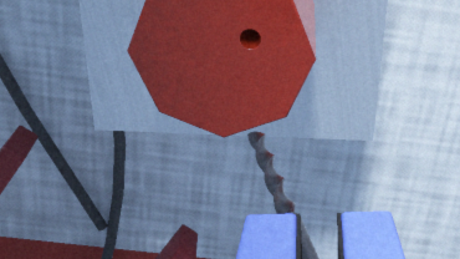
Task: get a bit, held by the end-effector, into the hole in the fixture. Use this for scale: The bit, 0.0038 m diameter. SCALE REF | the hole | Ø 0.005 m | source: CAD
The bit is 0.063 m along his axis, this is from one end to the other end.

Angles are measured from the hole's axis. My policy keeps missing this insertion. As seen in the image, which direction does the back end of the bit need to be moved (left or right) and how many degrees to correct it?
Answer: Left, 13 degrees

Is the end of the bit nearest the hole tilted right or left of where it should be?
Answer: left

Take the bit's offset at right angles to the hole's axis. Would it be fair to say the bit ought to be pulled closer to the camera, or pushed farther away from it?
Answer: pulled

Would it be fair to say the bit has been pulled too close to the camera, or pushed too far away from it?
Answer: pushed

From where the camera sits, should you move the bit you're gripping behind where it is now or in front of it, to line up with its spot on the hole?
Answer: In front

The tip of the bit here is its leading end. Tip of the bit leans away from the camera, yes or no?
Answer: Yes

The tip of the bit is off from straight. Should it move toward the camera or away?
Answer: toward

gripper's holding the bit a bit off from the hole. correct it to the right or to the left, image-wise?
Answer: to the left
